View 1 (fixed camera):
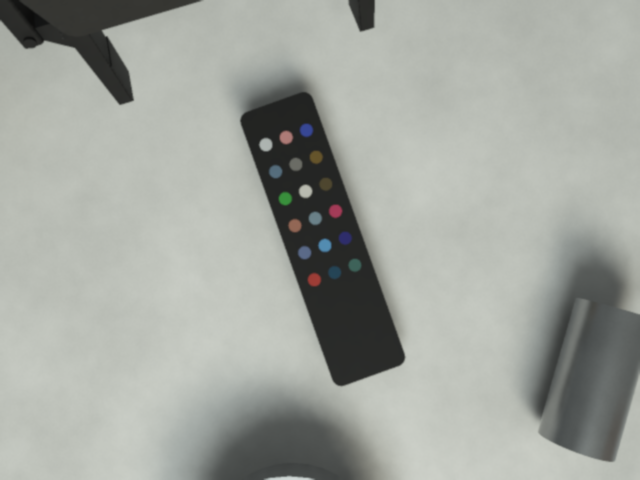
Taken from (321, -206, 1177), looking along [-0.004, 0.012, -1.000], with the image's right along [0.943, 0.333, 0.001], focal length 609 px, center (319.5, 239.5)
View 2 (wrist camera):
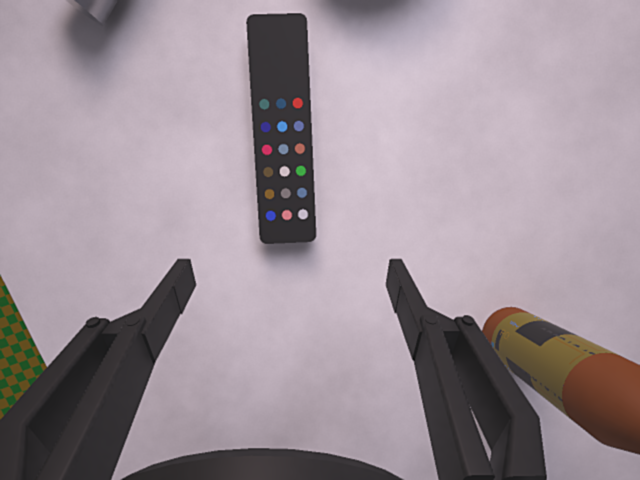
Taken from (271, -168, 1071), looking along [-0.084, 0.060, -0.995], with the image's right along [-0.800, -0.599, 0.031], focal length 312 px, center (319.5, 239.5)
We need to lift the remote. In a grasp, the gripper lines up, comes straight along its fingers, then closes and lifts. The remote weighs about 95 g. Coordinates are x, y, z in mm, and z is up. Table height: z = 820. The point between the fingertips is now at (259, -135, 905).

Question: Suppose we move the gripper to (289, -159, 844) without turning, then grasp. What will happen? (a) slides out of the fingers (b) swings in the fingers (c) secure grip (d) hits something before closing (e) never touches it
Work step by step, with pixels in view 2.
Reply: Open fingertips: (209, 203) and (354, 204)
Their height above the table: 24 mm
Way in: clear.
Between the pads: nothing. They close 3 mm short of it.
Answer: e

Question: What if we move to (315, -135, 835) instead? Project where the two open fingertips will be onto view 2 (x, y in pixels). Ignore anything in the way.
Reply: (165, 208) and (305, 209)

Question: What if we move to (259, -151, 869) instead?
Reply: (228, 241) and (388, 241)

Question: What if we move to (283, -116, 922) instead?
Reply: (117, 281) and (334, 281)
